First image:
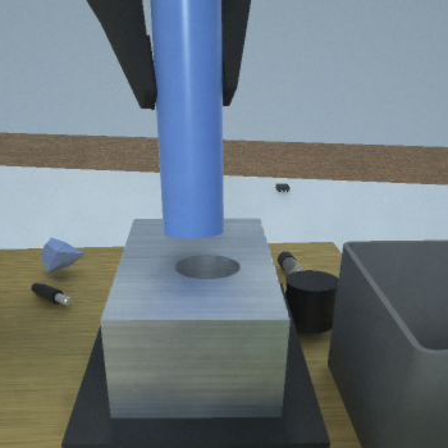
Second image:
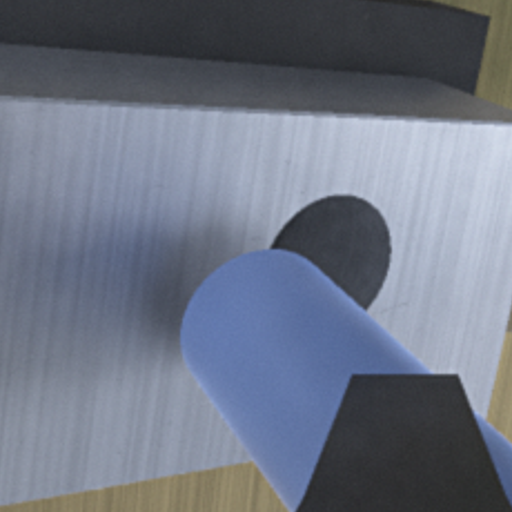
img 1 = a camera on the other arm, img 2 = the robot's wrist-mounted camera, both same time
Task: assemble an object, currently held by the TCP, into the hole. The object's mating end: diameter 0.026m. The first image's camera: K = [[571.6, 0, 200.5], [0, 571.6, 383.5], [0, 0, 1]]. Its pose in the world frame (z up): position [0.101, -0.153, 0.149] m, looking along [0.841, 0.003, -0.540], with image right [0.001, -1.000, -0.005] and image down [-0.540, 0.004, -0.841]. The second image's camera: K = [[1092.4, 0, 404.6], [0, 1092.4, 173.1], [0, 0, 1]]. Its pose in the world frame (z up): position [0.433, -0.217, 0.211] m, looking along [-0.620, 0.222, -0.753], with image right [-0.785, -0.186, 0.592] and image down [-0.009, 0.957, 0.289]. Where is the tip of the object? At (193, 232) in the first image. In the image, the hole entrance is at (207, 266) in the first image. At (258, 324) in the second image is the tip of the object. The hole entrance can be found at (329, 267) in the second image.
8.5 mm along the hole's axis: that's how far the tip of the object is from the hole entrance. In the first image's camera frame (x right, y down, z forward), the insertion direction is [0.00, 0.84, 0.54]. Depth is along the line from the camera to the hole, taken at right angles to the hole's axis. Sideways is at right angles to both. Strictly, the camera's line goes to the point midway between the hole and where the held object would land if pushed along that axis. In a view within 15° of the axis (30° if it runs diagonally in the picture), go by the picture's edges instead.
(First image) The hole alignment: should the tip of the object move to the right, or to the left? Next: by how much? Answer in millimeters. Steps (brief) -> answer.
Leading end at (193, 232), hole at (207, 266)
Gap along the axis ≈ 8.5 mm
Pushed straight in, it lands at (193, 251)
Its miss has a component of 13.4 px to the left
Scale that way ≈ 2.36 px/mm
Offset = 13.4 / 2.36 = 5.7 mm
Final answer: right, 5.7 mm
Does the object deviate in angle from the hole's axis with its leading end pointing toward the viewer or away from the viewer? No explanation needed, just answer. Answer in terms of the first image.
toward
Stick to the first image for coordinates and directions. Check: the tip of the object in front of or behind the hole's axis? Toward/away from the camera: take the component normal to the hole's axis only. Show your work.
The first image: leading end at (193, 232), hole at (207, 266)
The second image: leading end at (258, 324), hole at (329, 267)
Let g be the gap along the axis, d the offset away from the first image's camera, and s the offset to the right in the first image
s ≈ -5.7 mm
In the first image it looks 14.4 mm out along the axis: 0.93 g + 0.36 d = 14.4
In the second image it looks -4.5 mm out along the axis: 0.64 g - 0.67 d - 0.38 s = -4.5
Solving: g = 8.5 mm, d = 18.1 mm
Final answer: behind
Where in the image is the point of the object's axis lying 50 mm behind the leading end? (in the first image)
(189, 102)
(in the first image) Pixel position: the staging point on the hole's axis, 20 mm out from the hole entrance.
(207, 217)
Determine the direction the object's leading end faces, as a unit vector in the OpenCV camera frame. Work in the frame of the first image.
[0.03, 0.90, 0.43]
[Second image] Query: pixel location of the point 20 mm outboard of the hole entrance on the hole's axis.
(395, 311)
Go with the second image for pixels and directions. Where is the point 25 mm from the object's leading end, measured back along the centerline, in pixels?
(324, 398)
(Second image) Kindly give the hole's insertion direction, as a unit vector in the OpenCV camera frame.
[-0.59, -0.29, 0.75]
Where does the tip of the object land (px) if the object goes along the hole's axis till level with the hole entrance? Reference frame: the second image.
(233, 304)
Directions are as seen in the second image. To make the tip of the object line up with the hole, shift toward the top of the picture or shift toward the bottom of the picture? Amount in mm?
up, 14.6 mm
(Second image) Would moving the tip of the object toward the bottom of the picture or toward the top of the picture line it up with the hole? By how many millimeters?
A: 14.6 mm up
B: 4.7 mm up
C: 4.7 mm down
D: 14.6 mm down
A
